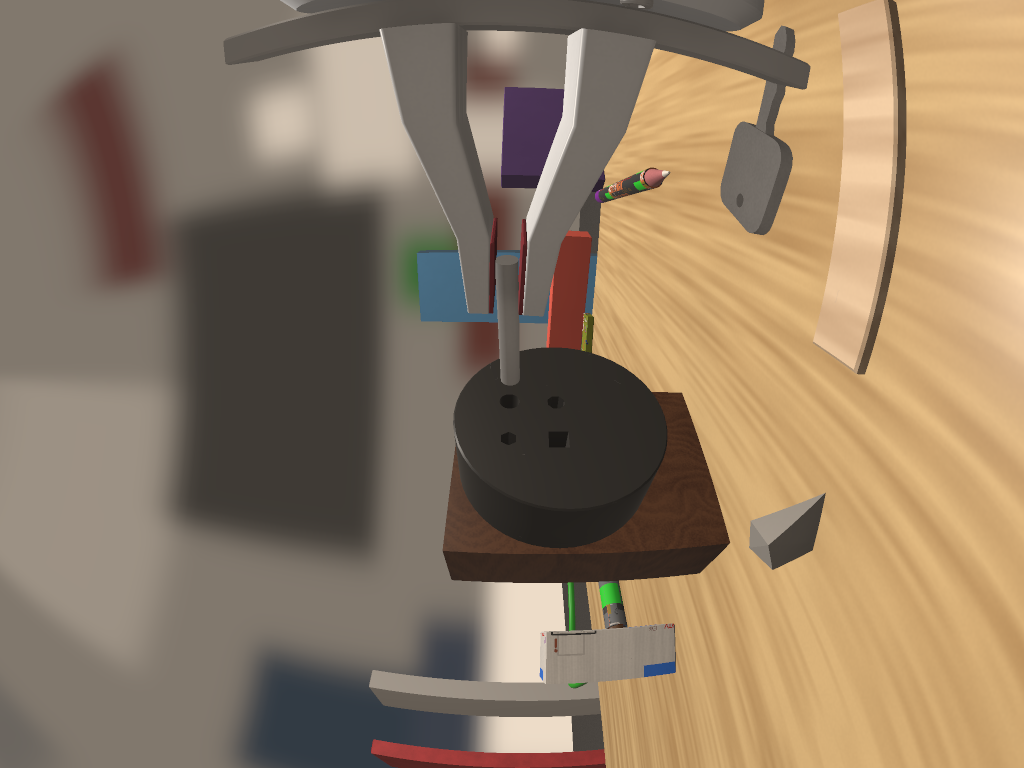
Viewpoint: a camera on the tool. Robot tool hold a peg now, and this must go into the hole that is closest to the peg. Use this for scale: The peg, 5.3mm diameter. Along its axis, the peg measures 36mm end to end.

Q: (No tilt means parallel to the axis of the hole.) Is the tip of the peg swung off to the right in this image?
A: Yes.

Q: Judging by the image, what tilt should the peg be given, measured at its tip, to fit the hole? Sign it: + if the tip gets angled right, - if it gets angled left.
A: -2°

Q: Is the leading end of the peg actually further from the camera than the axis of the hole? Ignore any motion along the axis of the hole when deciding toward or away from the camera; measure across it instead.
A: yes

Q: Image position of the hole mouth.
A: [509, 401]

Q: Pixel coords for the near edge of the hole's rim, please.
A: [509, 408]

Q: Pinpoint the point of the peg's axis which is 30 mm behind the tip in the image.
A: [507, 283]

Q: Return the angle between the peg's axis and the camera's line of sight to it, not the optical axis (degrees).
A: 47°

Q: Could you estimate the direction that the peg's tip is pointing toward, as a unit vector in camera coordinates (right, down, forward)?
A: [0.03, 0.73, 0.69]

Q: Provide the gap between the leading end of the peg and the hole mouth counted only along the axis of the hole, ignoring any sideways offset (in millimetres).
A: 6 mm

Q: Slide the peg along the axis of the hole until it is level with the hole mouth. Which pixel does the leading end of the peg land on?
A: [509, 393]
